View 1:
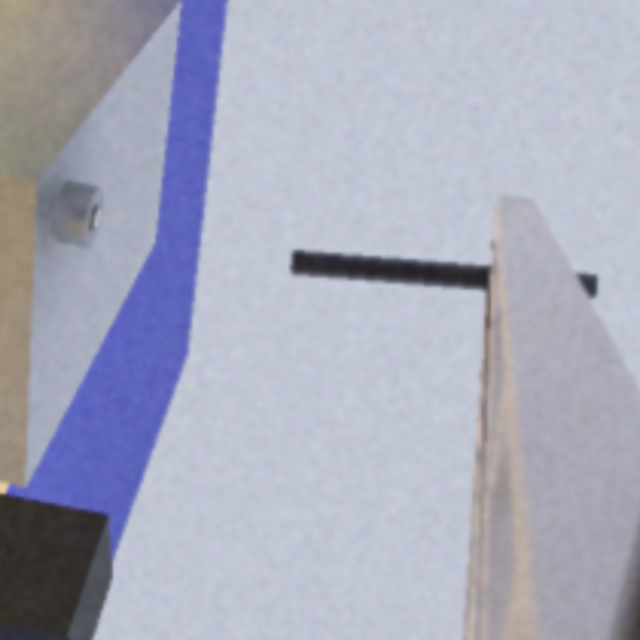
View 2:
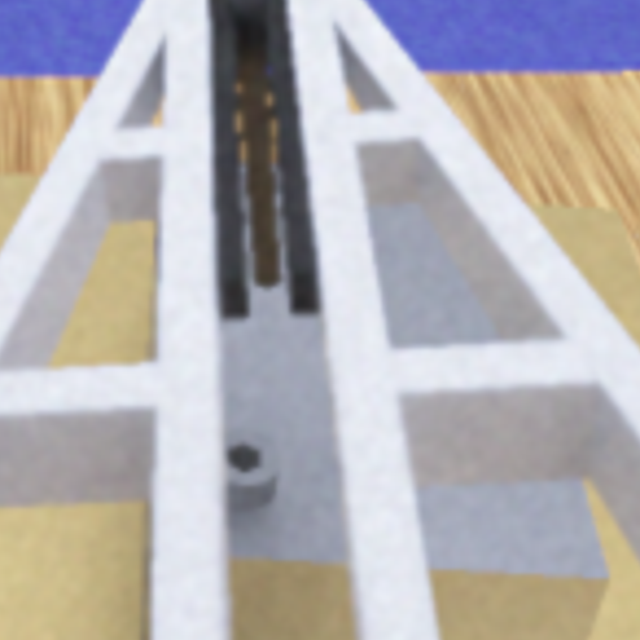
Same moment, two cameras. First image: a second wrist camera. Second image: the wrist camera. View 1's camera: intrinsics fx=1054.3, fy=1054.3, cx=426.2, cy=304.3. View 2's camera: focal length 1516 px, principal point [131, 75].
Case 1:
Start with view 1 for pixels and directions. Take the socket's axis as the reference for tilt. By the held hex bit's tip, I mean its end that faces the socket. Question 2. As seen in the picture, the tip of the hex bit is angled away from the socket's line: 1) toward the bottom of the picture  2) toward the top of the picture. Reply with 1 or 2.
1
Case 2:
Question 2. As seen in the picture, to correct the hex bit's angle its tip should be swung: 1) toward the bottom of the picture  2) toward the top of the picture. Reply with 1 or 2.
2
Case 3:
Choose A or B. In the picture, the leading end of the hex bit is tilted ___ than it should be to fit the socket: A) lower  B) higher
A
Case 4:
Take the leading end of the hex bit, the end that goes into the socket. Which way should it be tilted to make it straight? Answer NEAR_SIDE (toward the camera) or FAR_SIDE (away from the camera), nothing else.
NEAR_SIDE
